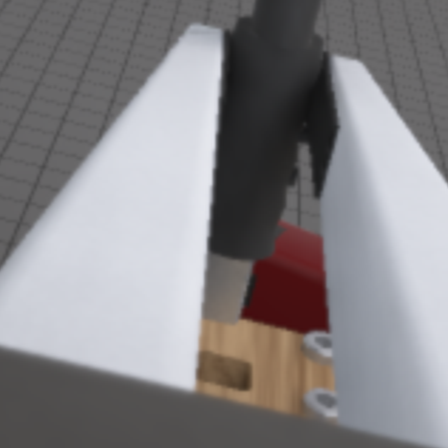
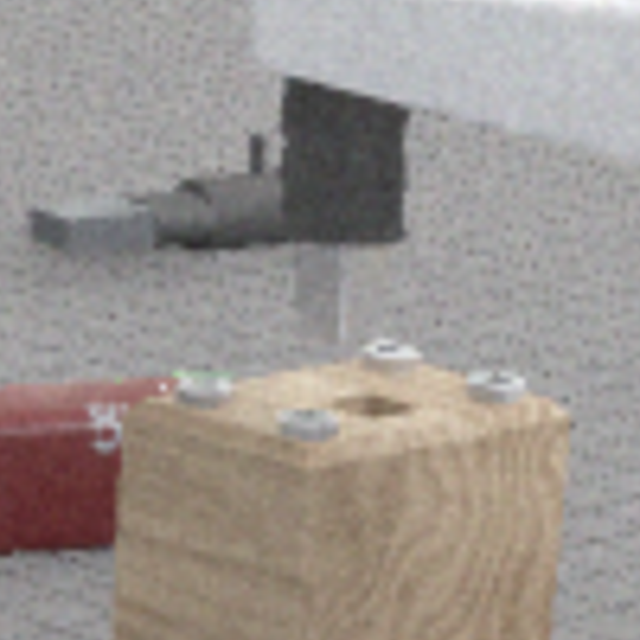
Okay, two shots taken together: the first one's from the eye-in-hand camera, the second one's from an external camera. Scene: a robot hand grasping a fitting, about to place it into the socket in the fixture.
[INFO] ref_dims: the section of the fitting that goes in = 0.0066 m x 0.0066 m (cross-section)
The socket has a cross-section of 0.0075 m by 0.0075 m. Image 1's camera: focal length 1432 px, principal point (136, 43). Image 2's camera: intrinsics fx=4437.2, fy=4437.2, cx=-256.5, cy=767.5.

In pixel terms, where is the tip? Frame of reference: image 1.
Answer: (211, 309)
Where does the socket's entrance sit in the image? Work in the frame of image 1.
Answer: (222, 369)
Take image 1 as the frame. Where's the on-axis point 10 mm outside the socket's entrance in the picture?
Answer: (241, 301)
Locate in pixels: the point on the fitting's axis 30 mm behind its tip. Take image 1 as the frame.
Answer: (266, 88)
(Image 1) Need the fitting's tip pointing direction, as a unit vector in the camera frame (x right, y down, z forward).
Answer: [-0.21, 0.94, 0.28]
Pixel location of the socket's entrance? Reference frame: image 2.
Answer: (371, 405)
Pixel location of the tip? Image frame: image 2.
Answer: (338, 337)
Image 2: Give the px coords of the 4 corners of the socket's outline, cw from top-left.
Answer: (317, 402), (370, 392), (425, 408), (372, 419)
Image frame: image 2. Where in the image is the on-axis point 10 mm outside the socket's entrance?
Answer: (378, 305)
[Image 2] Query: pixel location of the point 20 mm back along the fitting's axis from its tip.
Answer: (344, 132)
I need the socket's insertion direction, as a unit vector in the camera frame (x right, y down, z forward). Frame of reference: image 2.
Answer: [-0.03, 0.94, 0.33]
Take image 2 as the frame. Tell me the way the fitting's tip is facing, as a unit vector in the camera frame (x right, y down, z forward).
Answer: [0.01, 0.96, 0.30]
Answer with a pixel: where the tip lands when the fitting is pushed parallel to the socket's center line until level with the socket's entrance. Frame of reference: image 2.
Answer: (333, 405)
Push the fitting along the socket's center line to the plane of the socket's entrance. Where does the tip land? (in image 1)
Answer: (199, 355)
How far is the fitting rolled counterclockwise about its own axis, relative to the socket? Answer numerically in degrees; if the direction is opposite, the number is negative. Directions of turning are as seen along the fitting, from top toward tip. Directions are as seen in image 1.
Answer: 5
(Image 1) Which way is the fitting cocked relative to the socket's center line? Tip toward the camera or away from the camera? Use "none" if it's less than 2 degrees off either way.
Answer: Toward
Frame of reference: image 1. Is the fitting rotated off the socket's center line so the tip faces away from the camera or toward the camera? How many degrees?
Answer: Toward, 3 degrees
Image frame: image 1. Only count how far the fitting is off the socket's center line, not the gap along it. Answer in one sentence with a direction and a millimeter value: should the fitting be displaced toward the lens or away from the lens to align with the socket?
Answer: It should be displaced 1.8 mm toward the lens.
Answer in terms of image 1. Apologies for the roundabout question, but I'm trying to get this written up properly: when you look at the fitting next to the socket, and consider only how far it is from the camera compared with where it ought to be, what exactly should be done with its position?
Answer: Move it closer to the camera
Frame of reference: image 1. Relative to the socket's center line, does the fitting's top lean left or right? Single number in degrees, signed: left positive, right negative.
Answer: 1
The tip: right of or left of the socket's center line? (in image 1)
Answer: Left
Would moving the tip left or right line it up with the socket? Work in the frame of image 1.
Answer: Right
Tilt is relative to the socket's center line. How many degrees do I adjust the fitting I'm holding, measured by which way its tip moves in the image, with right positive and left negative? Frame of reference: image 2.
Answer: -2°
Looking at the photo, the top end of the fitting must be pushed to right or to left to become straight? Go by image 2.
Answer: right
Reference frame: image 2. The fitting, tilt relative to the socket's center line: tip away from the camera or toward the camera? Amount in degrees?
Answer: Toward, 2 degrees
